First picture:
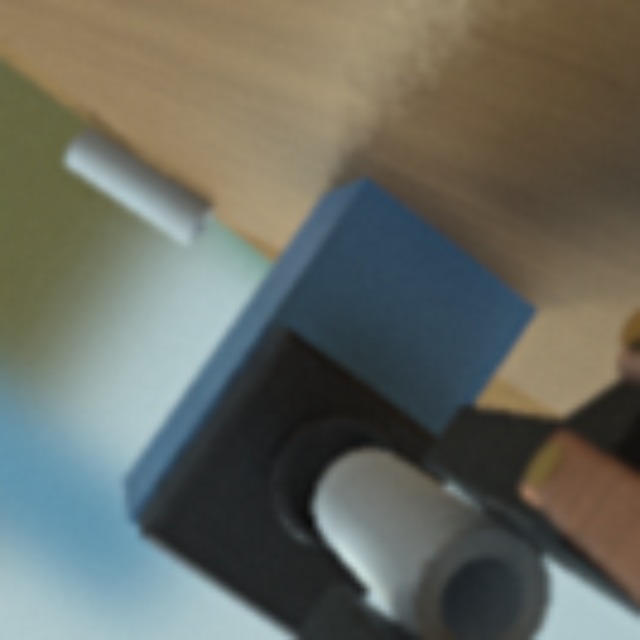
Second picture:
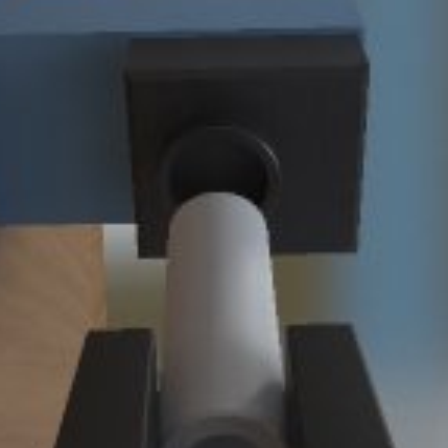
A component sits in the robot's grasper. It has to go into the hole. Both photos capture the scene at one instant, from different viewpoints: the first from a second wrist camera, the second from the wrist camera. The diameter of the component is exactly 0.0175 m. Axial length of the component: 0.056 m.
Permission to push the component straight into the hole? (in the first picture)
Yes. It's lined up and straight, so guide it straight in.
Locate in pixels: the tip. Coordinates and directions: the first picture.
[368, 504]
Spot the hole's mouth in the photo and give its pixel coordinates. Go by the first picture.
[340, 483]
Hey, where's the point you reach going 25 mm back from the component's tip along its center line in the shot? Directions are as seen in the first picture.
[410, 538]
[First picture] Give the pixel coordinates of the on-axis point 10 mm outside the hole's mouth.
[352, 493]
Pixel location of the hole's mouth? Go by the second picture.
[218, 184]
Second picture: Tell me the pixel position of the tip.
[218, 236]
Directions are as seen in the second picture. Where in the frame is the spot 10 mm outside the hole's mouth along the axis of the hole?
[219, 209]
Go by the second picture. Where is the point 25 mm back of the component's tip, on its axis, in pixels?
[220, 319]
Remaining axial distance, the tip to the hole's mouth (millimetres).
19.8 mm
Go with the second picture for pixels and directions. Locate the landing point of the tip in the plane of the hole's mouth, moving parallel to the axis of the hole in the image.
[216, 183]
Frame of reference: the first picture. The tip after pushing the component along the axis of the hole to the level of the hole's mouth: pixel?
[342, 482]
